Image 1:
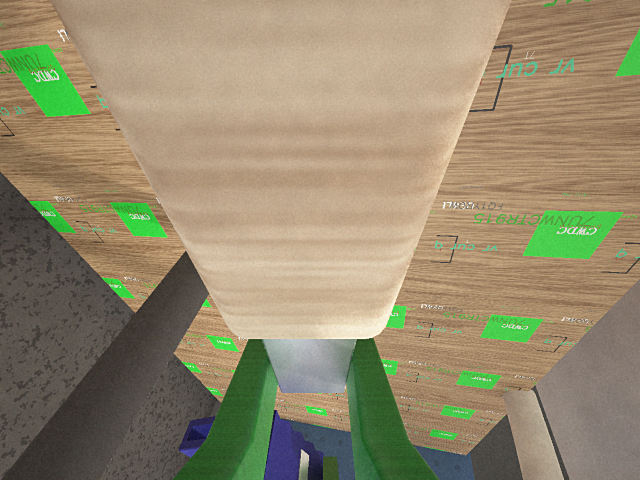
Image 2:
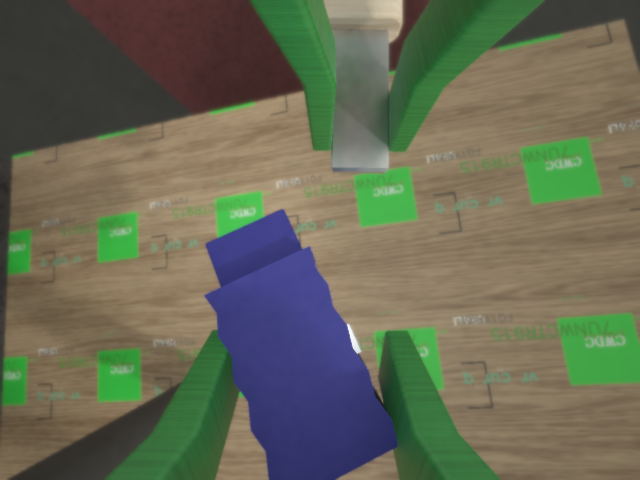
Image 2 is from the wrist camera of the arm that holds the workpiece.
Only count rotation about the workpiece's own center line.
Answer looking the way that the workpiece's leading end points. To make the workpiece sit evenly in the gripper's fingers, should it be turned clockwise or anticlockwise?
Clockwise

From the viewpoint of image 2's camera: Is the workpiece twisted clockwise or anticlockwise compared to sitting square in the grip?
Anticlockwise

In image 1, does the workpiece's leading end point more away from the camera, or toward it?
Toward
